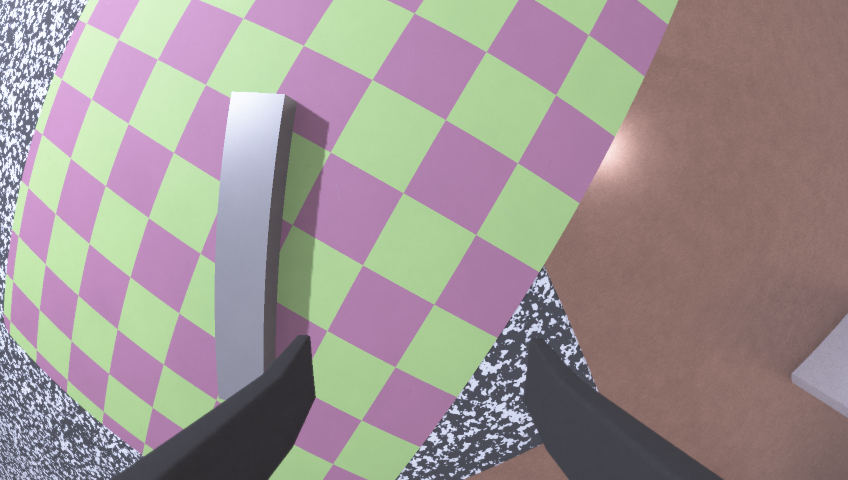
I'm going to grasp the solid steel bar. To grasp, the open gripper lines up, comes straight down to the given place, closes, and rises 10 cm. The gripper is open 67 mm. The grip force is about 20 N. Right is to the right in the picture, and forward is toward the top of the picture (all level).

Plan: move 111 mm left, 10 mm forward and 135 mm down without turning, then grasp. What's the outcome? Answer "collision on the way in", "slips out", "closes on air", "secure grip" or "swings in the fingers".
secure grip

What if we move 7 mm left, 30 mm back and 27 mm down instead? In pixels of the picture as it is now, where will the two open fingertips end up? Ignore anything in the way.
(319, 403) and (486, 407)

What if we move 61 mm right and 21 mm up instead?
(522, 403) and (715, 378)

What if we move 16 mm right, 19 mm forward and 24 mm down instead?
(370, 292) and (556, 293)

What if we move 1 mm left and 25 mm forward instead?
(304, 294) and (530, 297)
